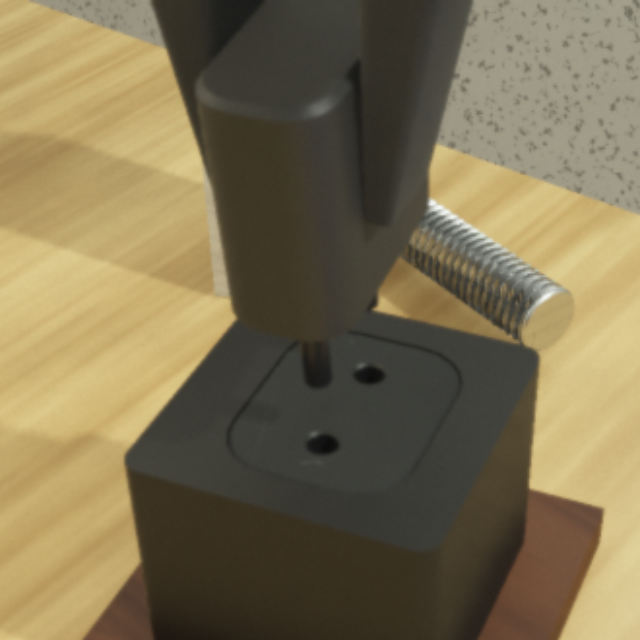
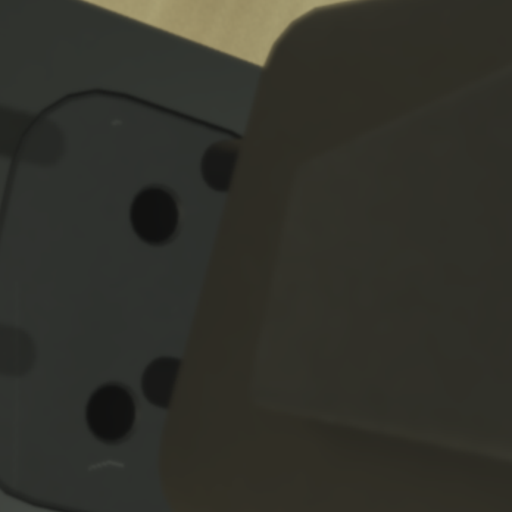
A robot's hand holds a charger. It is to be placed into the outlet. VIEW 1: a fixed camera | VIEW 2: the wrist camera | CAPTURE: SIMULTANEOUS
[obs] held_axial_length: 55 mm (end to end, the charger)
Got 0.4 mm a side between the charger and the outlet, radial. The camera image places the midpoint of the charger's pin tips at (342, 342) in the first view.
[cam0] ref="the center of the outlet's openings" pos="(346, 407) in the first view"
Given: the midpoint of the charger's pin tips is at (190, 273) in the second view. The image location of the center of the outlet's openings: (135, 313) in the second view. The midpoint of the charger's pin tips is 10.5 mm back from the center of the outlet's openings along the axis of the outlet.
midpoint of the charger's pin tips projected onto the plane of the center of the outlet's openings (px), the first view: (344, 394)
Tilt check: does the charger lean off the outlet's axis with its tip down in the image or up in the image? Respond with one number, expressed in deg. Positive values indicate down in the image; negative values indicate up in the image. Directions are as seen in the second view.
-5
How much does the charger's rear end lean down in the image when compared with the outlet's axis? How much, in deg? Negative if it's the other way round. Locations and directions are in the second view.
+5
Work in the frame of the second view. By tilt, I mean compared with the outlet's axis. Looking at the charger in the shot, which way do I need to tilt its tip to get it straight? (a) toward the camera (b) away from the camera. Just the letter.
a
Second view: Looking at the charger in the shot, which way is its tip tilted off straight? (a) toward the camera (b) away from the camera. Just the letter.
b
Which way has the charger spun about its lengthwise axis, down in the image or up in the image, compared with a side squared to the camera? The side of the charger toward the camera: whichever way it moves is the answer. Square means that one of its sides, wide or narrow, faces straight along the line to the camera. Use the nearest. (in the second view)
up
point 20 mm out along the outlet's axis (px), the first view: (344, 305)
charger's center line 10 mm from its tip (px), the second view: (257, 280)
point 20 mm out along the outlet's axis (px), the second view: (268, 309)
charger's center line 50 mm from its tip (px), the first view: (316, 61)
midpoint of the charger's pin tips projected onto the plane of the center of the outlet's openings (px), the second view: (126, 278)
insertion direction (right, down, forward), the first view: [0.01, 0.75, 0.66]
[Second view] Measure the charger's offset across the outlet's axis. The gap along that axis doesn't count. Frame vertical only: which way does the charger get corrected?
Toward the bottom
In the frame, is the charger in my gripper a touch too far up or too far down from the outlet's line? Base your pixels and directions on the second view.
up
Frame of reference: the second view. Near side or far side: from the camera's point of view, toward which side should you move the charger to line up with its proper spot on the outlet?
Far side
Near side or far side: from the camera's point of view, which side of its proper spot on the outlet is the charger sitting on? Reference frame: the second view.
Near side
